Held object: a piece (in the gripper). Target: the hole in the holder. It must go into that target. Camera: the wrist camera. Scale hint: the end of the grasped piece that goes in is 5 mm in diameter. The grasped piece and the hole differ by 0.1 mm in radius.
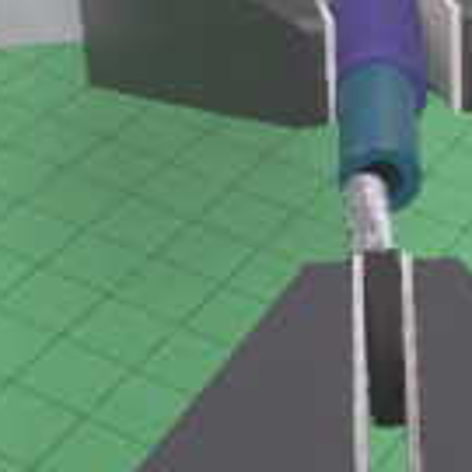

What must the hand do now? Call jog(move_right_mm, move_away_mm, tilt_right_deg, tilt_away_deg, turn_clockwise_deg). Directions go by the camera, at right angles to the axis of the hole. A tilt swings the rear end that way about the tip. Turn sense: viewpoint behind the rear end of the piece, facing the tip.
jog(1.8, 0.0, -3, 7, 0)
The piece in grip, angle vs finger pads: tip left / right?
Left
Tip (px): (364, 193)
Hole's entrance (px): (380, 181)
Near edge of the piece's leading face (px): (363, 173)
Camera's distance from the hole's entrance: 17.6 cm
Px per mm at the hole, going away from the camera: 7.6
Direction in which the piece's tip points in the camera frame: [0.00, -0.46, 0.89]
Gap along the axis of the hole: 3 mm
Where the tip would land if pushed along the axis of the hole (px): (364, 181)
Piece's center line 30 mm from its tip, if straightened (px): (367, 360)
